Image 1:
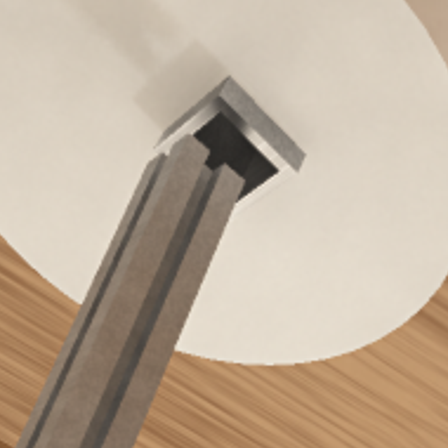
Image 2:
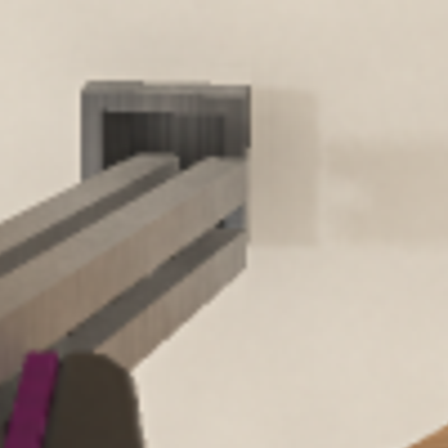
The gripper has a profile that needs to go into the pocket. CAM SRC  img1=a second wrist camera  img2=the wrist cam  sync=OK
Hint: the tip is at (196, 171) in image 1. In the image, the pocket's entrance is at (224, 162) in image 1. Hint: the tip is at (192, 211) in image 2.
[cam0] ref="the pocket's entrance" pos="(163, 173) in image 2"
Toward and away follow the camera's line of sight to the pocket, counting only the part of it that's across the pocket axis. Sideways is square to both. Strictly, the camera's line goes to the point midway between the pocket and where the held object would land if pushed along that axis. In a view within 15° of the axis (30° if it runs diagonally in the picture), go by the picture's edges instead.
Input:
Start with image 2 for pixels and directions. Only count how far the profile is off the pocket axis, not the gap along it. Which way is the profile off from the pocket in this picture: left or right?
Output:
right

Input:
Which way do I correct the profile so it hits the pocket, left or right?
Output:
left
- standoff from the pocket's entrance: 7.3 mm
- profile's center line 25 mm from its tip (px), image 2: (127, 255)
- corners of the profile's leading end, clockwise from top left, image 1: (147, 162), (188, 132), (245, 180), (202, 207)

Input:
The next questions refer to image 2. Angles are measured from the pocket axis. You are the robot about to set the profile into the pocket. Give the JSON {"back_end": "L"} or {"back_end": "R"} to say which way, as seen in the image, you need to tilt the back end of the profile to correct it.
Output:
{"back_end": "R"}

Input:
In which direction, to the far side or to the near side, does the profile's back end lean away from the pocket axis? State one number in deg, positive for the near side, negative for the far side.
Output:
+5
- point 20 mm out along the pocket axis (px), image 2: (134, 235)
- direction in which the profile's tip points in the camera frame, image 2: [0.09, -0.14, 0.99]
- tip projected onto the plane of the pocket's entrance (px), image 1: (212, 139)
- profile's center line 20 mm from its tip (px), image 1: (145, 286)
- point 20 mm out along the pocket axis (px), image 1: (178, 254)
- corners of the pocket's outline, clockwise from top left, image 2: (99, 110), (226, 114), (225, 235), (101, 231)
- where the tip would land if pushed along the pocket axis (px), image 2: (201, 189)
